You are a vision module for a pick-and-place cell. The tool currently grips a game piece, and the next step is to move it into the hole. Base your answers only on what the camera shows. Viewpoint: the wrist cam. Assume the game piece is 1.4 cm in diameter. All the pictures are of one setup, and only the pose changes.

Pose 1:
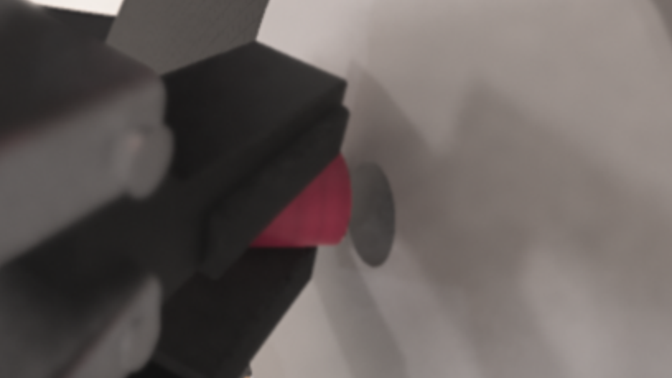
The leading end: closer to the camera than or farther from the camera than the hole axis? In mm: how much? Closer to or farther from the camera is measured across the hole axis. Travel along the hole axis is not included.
farther, 4.1 mm

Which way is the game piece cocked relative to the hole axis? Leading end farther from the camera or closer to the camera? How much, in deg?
closer, 4°

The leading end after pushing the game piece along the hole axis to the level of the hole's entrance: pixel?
(355, 194)

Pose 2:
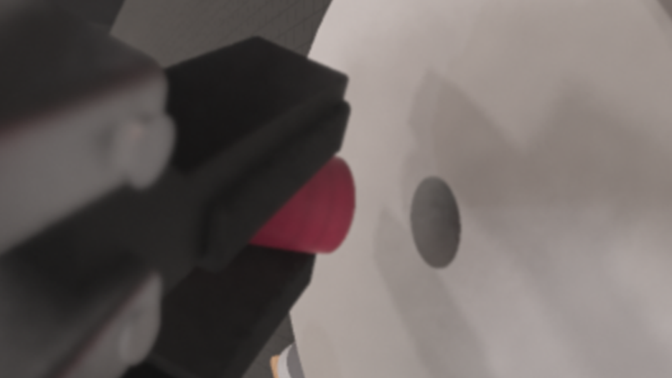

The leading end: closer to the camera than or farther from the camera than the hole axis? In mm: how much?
closer, 0.9 mm

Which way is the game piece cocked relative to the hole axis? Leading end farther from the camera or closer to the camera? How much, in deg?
farther, 7°

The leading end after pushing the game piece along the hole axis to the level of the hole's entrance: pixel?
(435, 202)

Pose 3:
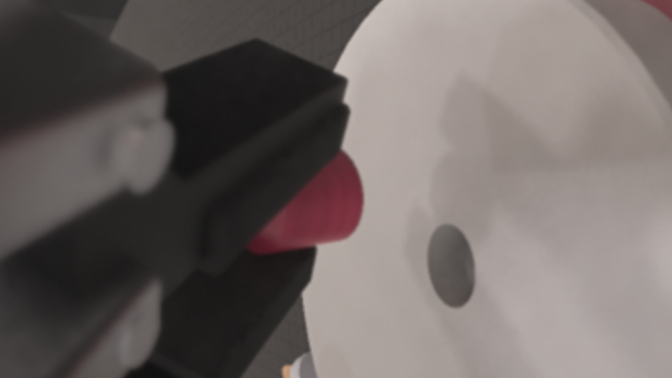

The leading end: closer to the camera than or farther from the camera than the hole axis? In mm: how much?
closer, 6.6 mm

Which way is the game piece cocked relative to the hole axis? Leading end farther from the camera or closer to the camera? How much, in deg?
farther, 18°

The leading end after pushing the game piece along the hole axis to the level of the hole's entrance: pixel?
(464, 190)

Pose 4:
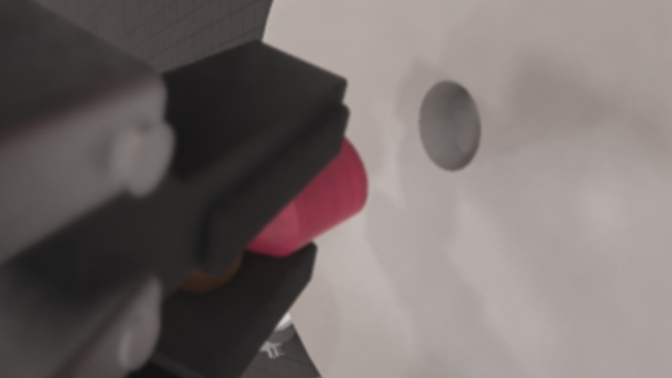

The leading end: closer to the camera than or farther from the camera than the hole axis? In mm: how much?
farther, 3.7 mm

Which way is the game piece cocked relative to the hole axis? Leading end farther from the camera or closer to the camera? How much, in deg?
farther, 10°

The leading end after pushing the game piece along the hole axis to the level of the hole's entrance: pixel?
(436, 158)

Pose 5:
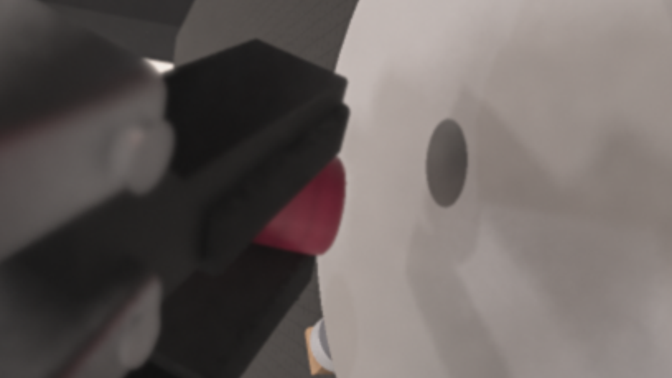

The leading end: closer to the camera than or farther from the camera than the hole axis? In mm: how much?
closer, 8.1 mm

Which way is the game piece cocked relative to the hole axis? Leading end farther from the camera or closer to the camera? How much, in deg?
closer, 2°

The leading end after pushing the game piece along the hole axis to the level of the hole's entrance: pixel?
(468, 211)

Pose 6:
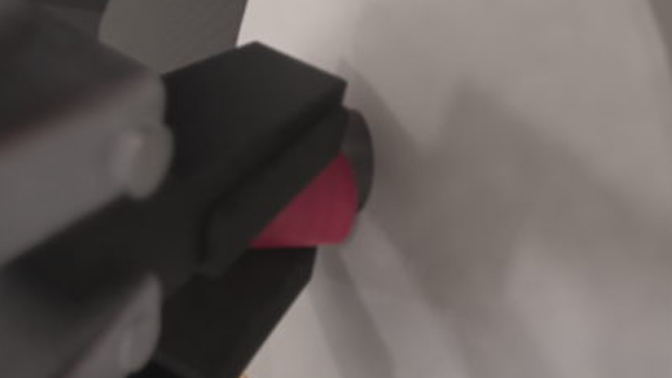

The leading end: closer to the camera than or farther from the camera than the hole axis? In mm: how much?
farther, 3.5 mm

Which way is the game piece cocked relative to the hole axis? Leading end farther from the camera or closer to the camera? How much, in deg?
farther, 3°

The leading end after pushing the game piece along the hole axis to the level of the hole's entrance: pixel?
(340, 194)
